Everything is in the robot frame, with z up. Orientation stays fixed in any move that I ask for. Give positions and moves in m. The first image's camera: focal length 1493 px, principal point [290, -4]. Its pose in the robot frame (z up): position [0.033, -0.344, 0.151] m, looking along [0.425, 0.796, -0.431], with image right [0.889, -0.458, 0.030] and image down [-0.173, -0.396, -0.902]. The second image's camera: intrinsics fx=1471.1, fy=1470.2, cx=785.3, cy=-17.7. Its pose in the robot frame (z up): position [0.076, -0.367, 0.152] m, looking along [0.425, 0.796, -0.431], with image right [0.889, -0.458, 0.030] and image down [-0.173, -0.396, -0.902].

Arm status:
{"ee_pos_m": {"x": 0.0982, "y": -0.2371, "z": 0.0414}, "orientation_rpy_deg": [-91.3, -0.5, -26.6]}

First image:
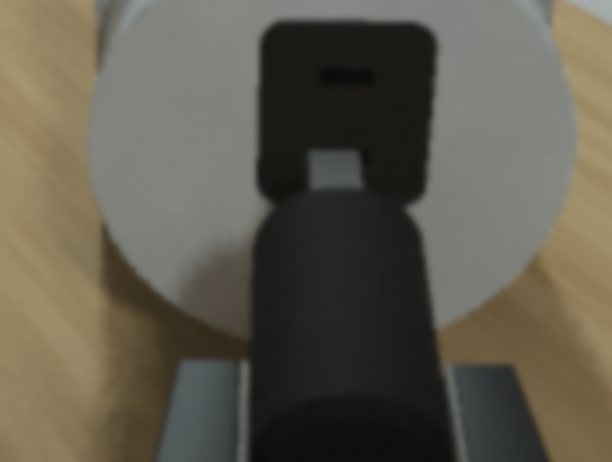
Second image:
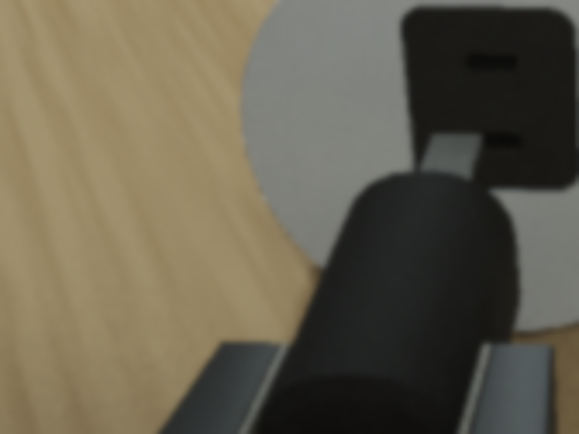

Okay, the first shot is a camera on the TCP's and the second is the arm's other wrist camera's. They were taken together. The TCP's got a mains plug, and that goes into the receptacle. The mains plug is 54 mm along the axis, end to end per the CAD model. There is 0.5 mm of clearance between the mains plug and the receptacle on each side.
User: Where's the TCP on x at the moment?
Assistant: 0.0982 m
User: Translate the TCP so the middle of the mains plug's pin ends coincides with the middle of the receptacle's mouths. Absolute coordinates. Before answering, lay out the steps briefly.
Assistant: Now at {"x": 0.0982, "y": -0.2371, "z": 0.0414}
Move by {"x": 0.0078, "y": 0.0108, "z": 0.0040}
x: 0.0982 + 0.0078 = 0.1060
y: -0.2371 + 0.0108 = -0.2263
z: 0.0414 + 0.0040 = 0.0454
So: {"x": 0.1060, "y": -0.2263, "z": 0.0454}
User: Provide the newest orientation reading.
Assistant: [-91.3, -0.5, -26.6]
